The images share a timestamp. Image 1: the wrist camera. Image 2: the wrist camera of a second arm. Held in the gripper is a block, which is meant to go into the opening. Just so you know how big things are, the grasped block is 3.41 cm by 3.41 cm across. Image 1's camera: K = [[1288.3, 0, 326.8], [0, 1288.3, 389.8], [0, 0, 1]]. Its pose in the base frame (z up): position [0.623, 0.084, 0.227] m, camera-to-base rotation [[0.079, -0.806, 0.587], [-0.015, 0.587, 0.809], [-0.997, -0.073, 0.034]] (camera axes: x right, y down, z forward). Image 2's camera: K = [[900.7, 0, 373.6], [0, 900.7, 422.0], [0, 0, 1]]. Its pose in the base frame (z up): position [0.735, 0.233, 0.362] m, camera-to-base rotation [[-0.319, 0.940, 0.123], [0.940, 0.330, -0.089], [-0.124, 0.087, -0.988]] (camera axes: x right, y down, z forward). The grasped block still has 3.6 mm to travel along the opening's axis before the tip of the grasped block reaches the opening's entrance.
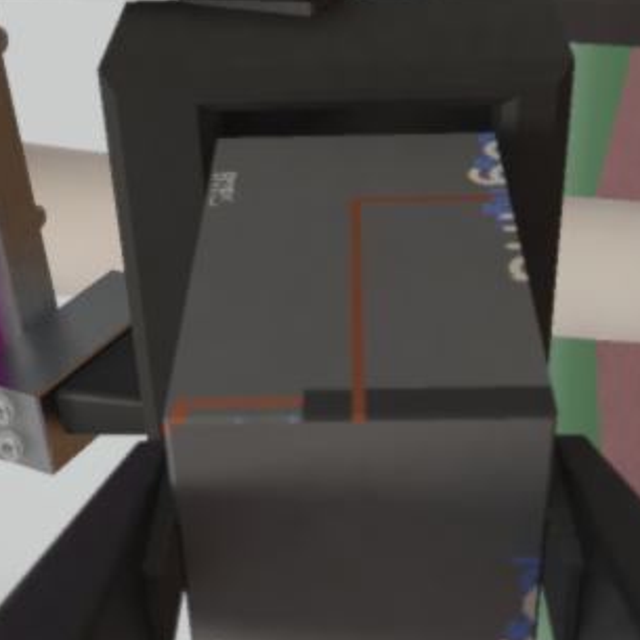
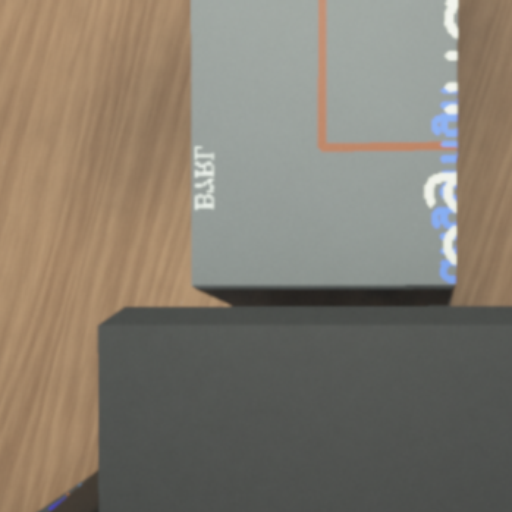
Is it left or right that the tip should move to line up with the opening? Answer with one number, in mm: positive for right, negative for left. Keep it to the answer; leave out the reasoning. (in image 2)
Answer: 0
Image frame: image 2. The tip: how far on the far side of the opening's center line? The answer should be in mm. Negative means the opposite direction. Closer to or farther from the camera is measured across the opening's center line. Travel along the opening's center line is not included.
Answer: 0
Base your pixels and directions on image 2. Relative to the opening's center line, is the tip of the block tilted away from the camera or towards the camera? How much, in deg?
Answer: 0°
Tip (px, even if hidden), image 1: [357, 255]
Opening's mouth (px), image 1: [358, 242]
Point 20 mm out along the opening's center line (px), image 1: [360, 321]
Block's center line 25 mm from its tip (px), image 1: [359, 361]
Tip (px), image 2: [335, 302]
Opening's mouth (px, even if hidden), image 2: [336, 326]
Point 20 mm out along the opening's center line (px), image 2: [336, 190]
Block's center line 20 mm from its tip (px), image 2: [336, 165]
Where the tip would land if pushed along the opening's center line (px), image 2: [335, 326]
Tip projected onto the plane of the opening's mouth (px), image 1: [357, 242]
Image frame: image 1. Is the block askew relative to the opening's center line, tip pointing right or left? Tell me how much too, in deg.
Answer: 0°
